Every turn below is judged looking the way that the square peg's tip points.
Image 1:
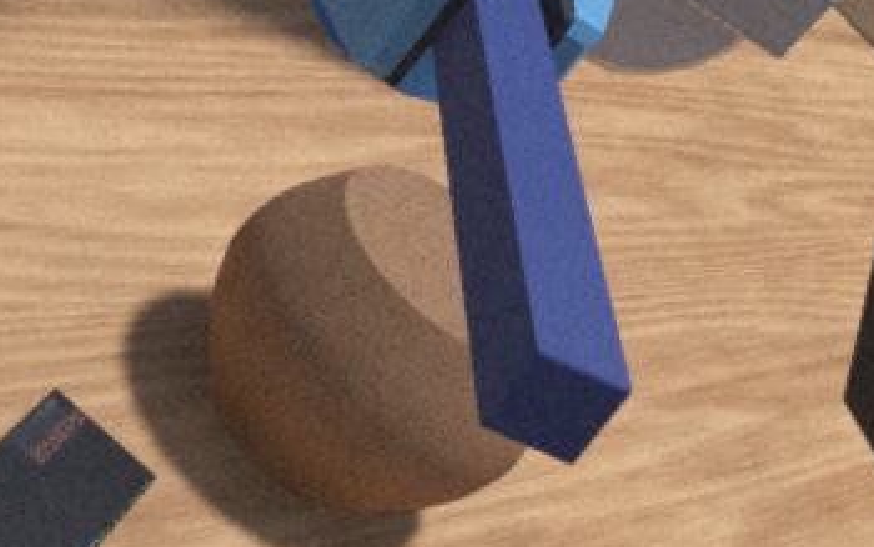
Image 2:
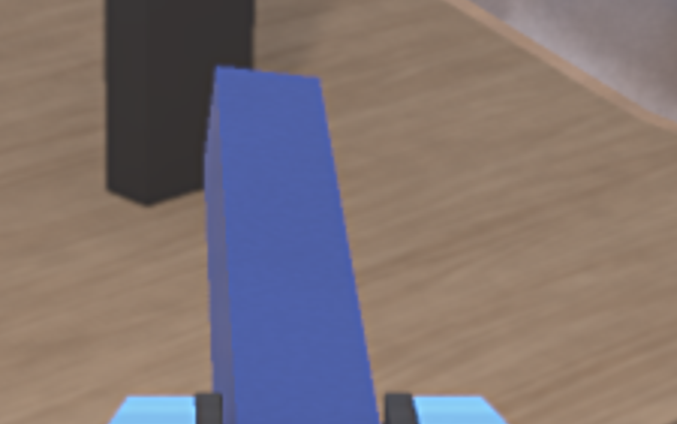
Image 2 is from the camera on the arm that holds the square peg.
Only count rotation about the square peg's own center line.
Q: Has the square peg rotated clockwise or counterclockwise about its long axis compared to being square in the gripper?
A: Clockwise
